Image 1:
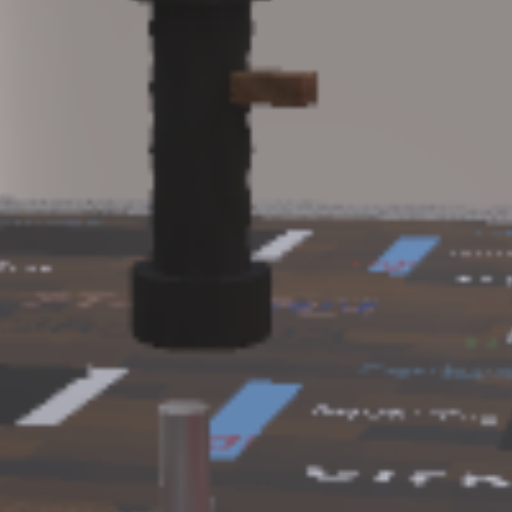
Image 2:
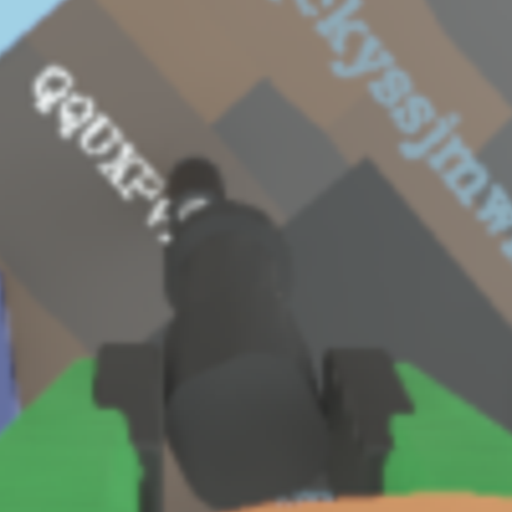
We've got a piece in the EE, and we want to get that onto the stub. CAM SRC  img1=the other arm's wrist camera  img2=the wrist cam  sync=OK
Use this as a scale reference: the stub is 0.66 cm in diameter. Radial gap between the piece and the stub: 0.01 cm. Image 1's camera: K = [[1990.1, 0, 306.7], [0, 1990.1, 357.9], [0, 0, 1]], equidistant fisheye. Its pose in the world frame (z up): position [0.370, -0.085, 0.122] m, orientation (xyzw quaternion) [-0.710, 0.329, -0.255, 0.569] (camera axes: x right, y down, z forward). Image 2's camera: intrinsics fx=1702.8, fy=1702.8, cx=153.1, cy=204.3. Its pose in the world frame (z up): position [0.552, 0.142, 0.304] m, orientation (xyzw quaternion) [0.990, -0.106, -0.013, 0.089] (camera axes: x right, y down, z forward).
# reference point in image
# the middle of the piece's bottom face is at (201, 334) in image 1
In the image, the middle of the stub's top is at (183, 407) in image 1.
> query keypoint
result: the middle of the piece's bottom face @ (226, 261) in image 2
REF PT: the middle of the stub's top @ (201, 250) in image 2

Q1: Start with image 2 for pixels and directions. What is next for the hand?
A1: Tilt the piece's back end 2° up in the image, pivoting on its leading end. Move the piece 3.3 mm left. Then guide it straight on.
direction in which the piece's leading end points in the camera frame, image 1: [-0.01, 0.97, 0.26]
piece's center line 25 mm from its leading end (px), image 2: (232, 311)
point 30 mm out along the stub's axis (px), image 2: (206, 298)
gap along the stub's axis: 9.1 mm
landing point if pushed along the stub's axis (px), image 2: (224, 248)
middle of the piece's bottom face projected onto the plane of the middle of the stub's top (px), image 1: (203, 403)
